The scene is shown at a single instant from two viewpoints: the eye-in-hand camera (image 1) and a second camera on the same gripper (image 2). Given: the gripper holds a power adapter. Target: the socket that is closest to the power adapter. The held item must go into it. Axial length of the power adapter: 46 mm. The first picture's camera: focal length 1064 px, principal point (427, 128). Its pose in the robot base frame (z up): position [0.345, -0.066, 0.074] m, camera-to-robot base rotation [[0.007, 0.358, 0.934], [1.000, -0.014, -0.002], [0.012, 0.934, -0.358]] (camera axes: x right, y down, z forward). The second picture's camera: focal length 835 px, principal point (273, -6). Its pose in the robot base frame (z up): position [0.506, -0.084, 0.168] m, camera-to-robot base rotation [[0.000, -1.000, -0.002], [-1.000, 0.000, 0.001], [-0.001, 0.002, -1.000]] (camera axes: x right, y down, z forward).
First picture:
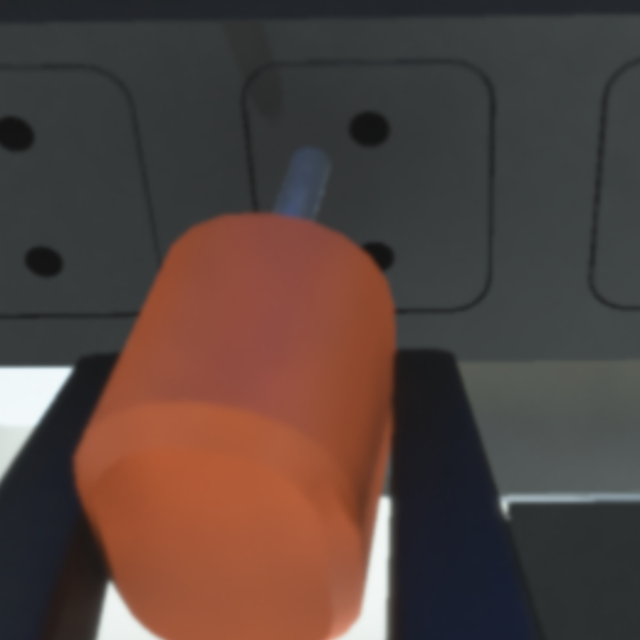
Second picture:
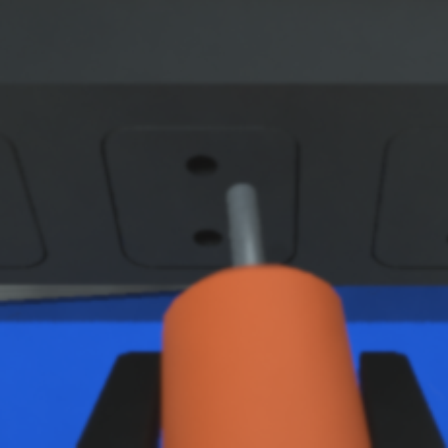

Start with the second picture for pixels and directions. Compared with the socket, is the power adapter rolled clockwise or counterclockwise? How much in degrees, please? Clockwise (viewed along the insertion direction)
0°

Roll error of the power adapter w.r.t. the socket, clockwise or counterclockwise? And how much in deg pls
0°

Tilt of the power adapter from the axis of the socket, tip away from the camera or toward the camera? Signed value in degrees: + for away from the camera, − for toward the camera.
5

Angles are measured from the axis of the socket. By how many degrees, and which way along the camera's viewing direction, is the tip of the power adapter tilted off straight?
5° away from the camera

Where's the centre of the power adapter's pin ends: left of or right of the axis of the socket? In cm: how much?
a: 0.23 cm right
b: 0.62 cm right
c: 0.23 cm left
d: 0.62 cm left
b

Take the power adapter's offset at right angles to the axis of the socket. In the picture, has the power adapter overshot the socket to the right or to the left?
It has overshot to the right.

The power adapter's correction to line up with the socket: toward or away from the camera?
Away

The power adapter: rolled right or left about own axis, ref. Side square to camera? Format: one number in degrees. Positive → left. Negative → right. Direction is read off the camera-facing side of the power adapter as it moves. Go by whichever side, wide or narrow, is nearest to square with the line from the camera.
-2

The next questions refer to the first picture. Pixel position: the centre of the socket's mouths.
(372, 195)

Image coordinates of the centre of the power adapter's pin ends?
(318, 224)

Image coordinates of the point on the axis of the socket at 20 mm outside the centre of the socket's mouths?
(365, 297)

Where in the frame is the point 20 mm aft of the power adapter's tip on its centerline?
(282, 346)

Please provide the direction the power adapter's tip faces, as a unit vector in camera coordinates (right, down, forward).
[0.10, -0.56, 0.82]

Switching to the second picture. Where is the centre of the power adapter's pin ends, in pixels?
(242, 233)

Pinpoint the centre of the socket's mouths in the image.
(205, 203)

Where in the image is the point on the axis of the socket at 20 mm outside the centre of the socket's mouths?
(196, 320)

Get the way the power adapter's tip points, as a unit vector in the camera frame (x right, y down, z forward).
[-0.11, -0.57, 0.82]

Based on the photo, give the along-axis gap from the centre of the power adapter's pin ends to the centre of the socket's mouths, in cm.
0.58

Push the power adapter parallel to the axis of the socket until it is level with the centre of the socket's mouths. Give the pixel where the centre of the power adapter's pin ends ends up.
(244, 202)

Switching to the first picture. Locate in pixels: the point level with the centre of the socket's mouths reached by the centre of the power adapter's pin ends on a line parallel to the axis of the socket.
(322, 197)

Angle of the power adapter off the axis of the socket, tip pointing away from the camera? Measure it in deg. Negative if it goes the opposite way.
-6

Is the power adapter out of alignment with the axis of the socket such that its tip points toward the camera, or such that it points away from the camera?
Toward
